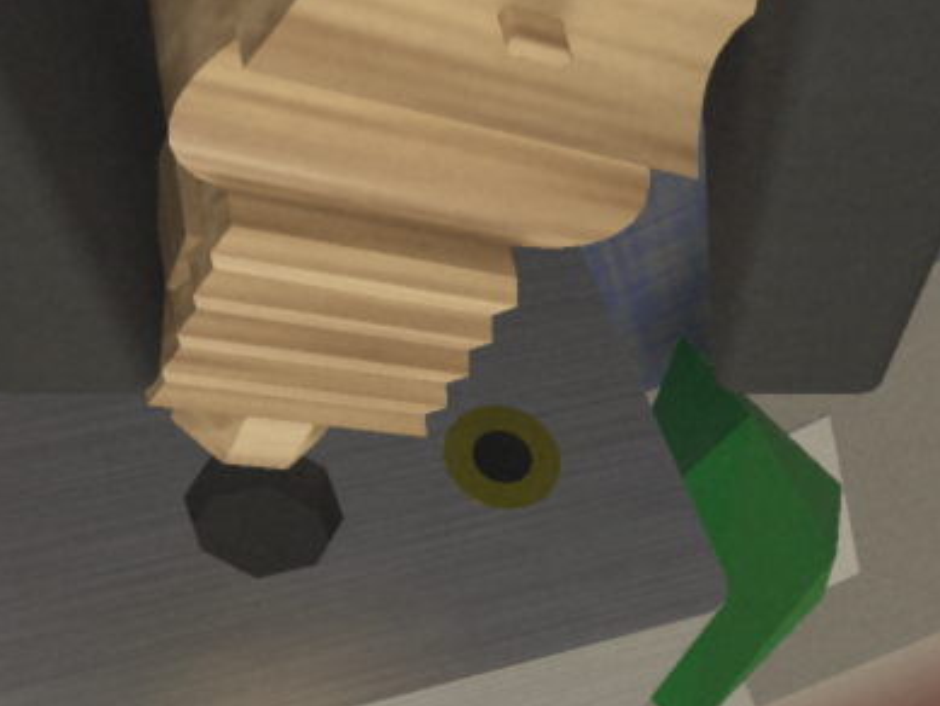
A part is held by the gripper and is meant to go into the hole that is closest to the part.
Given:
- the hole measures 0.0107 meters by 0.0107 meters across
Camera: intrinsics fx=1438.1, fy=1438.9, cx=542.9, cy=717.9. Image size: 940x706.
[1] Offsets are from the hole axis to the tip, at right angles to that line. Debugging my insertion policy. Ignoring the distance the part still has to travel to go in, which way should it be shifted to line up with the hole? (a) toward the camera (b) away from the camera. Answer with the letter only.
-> b

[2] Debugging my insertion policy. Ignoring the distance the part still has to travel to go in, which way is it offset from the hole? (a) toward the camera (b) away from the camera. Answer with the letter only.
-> a

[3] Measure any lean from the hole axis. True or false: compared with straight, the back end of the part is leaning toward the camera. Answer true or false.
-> false

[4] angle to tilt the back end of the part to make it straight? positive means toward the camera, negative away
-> +6°

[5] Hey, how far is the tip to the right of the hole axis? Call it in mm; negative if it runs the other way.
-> -1.9

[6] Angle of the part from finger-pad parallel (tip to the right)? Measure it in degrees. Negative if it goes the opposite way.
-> -27
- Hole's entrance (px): (264,507)
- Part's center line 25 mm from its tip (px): (403,84)
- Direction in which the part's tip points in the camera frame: [-0.46, 0.42, 0.78]
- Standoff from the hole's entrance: 18.4 mm
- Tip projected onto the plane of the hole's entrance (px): (234,547)
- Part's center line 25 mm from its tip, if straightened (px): (262,87)
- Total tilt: 16°
